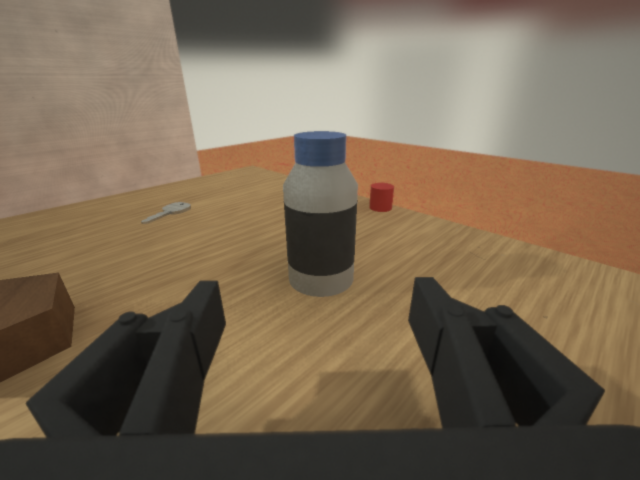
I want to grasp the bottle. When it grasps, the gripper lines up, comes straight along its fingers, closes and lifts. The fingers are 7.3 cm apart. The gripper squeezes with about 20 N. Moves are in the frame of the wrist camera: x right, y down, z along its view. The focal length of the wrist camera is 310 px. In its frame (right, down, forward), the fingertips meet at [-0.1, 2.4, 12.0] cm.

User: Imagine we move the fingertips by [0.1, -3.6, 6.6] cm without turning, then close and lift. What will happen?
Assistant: It's held firmly, and lifts cleanly.

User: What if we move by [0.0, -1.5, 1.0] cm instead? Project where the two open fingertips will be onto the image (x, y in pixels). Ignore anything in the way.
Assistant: [230, 261] and [404, 258]
